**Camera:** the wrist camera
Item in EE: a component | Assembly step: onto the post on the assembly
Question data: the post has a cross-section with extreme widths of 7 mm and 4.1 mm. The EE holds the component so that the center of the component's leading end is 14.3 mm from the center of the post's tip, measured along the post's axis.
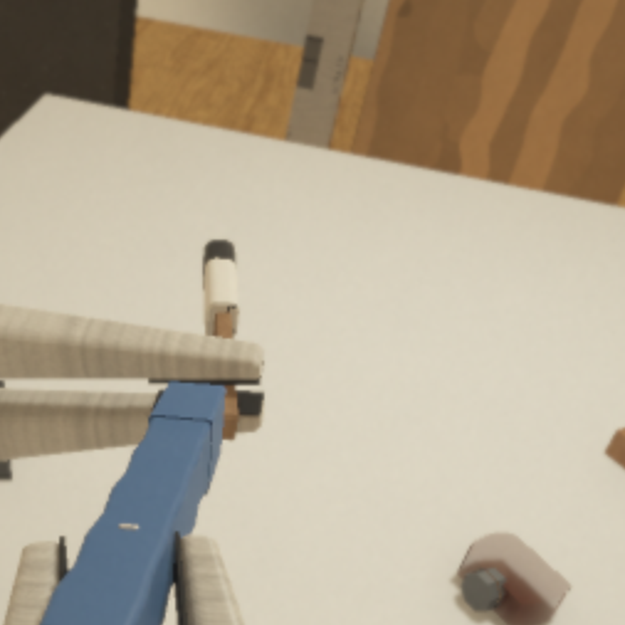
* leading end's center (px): (194, 418)
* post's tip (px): (227, 429)
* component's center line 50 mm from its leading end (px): (151, 519)
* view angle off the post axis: 36 deg
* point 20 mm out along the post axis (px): (231, 488)
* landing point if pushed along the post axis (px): (194, 378)
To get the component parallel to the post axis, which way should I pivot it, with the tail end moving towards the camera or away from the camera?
away
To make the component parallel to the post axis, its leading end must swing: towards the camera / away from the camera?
towards
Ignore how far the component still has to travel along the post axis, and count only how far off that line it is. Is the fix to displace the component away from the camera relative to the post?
Yes
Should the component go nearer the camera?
No
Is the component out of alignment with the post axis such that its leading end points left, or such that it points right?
right
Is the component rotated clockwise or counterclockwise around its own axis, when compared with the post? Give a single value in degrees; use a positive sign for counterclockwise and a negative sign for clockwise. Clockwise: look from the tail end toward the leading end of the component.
+3
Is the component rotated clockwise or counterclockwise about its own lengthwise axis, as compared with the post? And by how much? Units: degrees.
counterclockwise, 3 deg
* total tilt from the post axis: 20 deg
